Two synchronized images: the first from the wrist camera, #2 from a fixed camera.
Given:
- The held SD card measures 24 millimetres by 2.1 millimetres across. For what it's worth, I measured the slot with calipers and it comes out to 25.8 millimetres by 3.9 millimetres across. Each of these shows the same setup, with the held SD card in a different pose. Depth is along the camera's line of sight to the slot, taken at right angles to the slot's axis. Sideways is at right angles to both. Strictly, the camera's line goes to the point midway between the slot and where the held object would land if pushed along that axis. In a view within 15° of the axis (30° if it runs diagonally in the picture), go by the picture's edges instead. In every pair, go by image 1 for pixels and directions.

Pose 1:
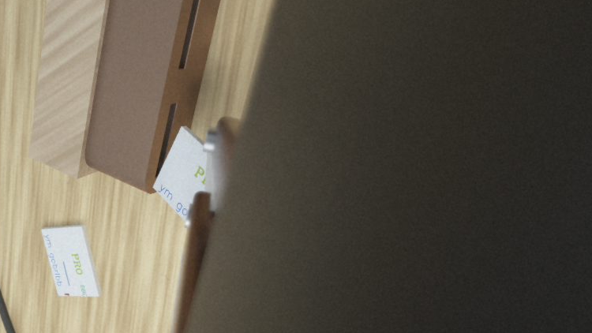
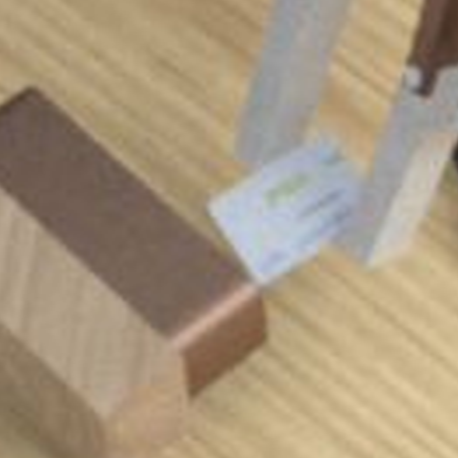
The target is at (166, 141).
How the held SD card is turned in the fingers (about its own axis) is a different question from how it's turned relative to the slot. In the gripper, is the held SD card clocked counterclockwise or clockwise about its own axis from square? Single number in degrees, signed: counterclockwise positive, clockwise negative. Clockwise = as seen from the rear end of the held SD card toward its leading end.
-2
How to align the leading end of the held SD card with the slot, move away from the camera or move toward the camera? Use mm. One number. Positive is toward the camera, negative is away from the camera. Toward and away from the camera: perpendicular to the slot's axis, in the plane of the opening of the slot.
-3
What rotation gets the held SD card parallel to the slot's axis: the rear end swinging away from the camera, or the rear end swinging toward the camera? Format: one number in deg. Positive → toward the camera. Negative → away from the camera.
-9

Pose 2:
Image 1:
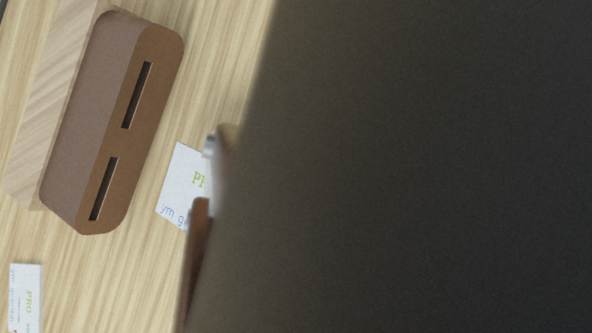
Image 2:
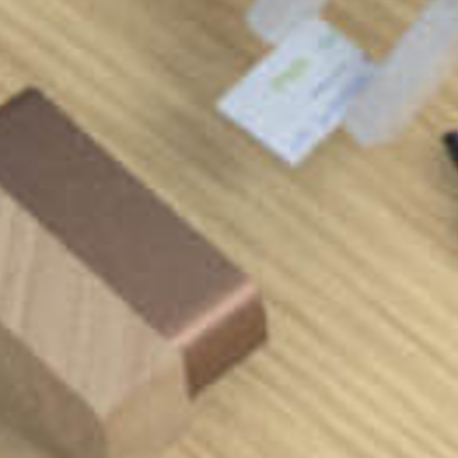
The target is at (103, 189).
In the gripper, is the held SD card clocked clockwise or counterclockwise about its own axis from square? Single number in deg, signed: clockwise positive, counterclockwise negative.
+11
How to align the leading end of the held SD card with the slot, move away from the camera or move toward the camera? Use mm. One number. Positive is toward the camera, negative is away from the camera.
-10
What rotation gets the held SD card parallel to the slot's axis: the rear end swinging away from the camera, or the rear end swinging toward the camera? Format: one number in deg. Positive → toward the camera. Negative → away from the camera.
-9
